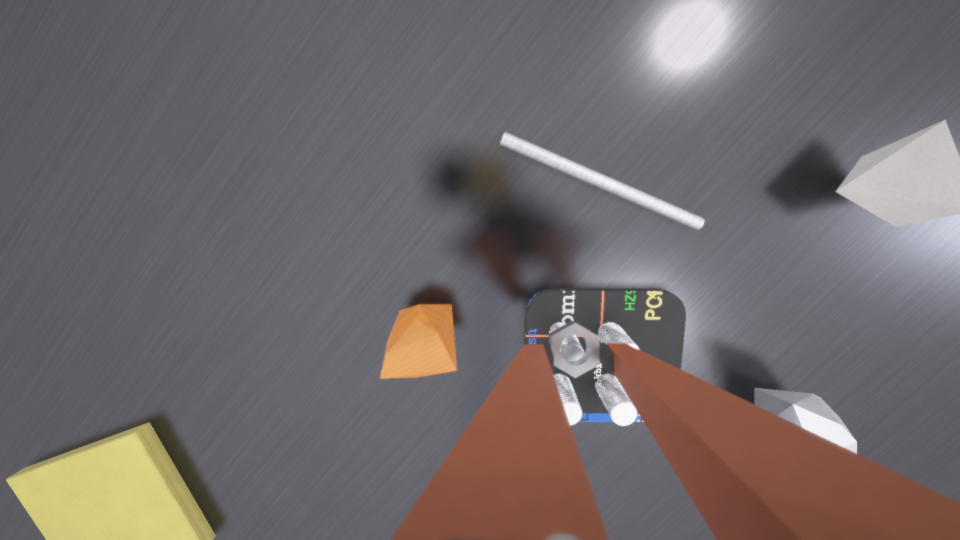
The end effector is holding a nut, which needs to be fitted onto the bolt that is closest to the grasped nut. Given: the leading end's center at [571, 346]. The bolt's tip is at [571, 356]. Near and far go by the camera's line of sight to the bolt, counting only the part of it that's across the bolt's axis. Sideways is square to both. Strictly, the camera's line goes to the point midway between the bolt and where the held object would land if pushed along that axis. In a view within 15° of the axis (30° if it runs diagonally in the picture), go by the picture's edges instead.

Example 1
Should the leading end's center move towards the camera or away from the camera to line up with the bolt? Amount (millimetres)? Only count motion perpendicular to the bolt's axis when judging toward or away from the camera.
Away, 4.3 mm
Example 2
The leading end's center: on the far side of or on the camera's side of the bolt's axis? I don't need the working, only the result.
Camera's side
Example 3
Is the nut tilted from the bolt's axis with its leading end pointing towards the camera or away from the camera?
Away
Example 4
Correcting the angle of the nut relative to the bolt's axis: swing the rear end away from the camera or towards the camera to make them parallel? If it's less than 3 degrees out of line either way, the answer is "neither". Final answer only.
Away
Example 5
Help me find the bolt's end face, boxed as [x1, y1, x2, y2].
[558, 344, 584, 368]
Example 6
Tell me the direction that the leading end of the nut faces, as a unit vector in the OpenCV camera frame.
[0.07, 0.02, 1.00]
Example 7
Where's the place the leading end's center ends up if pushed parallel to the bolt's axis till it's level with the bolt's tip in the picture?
[570, 344]
